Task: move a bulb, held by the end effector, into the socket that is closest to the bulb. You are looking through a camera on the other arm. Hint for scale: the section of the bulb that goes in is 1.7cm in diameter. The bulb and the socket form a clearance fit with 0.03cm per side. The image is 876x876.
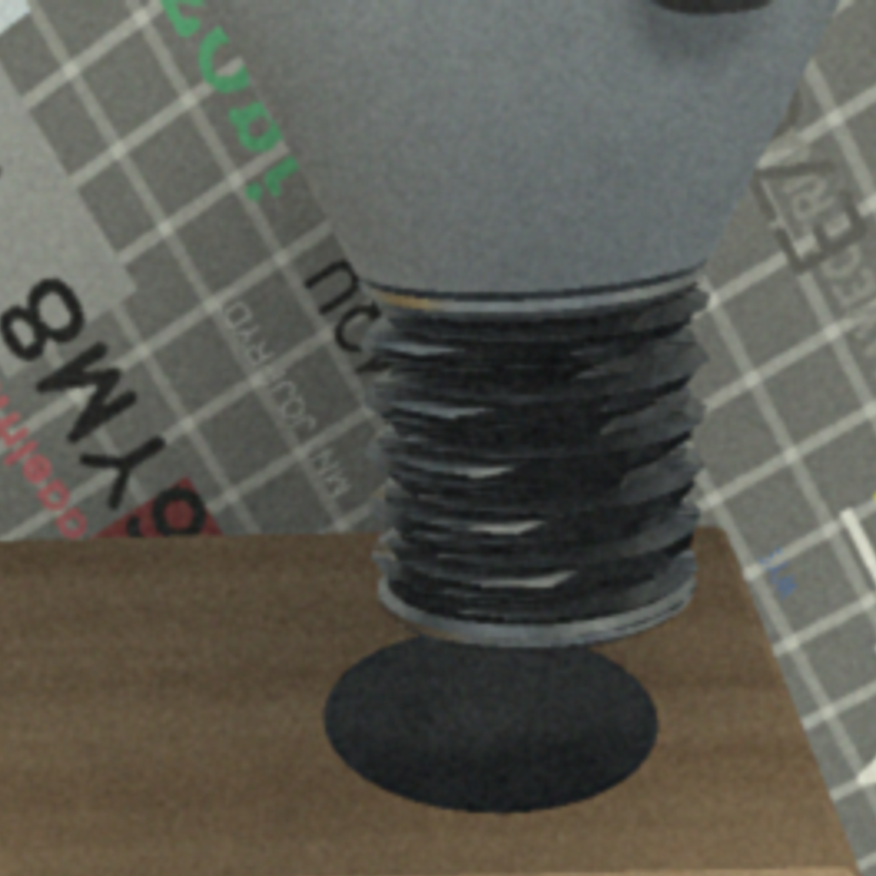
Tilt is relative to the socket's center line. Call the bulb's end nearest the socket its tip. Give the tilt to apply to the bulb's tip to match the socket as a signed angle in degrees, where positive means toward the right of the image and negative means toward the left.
-4°
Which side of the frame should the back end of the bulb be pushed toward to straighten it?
Right
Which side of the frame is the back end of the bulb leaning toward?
Left
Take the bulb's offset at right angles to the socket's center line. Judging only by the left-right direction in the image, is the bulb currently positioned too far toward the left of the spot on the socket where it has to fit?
No
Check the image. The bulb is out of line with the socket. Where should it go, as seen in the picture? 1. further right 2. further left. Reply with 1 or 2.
2
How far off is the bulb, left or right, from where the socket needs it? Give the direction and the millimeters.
2.0 mm right
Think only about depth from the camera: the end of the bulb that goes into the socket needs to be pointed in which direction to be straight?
Away from the camera
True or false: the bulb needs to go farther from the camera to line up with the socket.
False
